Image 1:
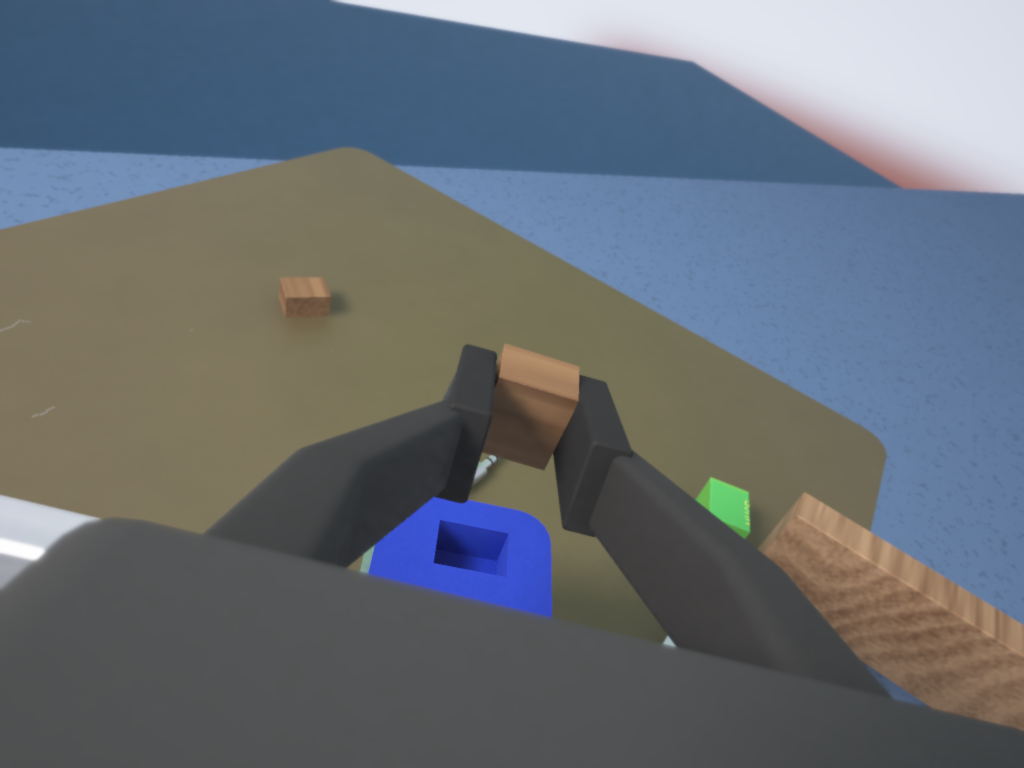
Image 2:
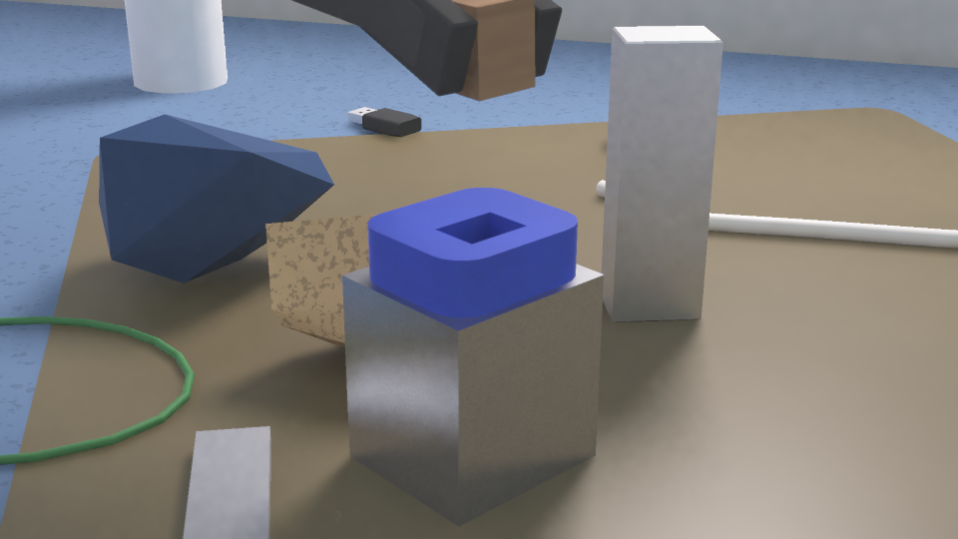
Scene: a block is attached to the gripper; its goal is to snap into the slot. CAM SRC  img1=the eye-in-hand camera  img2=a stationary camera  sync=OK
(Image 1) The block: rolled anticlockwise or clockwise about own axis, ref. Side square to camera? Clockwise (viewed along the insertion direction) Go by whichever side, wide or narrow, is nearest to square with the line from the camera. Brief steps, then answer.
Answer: Across its lower end, its midline runs from (474, 431) to (545, 452)
Square to the camera, that would run from (476, 426) to (544, 456)
So it's rolled about 11° anticlockwise
So: Anticlockwise
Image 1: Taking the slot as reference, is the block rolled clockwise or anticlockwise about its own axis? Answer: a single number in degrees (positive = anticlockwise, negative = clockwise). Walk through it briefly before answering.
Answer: Across its lower end, its midline runs from (474, 431) to (545, 452)
Matched to the slot, that would run from (474, 432) to (545, 450)
So it's rolled about 3° clockwise
So: -3
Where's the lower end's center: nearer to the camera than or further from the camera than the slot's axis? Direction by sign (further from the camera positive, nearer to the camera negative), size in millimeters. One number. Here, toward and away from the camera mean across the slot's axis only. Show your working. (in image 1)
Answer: Image 1: lower end at (510, 441), slot at (472, 547)
Image 2: lower end at (491, 89), slot at (481, 227)
Let g be the gap along the axis, d the offset away from image 1's camera, and s the offset to the right in image 1
s ≈ -0.5 mm
In image 1 it looks 23.3 mm out along the axis: 0.61 g + 0.79 d = 23.3
In image 2 it looks 30.6 mm out along the axis: 0.94 g - 0.31 d - 0.18 s = 30.6
Solving: g = 33.6 mm, d = 3.5 mm
So: 3.5
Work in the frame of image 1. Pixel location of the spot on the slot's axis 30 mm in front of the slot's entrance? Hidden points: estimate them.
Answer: (503, 464)
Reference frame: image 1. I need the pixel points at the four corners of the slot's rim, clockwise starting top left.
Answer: (440, 519), (508, 533), (506, 577), (433, 563)
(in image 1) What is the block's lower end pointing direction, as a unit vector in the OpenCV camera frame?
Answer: [-0.30, 0.73, 0.61]
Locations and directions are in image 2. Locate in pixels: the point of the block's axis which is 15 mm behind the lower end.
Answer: (489, 21)
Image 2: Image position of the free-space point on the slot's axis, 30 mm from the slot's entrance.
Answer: (481, 102)
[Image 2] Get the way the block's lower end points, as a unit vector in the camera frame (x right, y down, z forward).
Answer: [0.03, 0.91, 0.41]
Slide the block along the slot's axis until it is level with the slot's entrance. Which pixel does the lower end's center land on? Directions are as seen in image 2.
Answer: (490, 231)
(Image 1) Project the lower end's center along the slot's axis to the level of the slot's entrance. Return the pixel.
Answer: (474, 536)
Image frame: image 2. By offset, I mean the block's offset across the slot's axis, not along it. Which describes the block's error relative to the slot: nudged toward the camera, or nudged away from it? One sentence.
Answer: It's nudged toward the camera.
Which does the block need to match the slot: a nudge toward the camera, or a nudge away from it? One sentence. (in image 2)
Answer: It needs a nudge away from the camera.
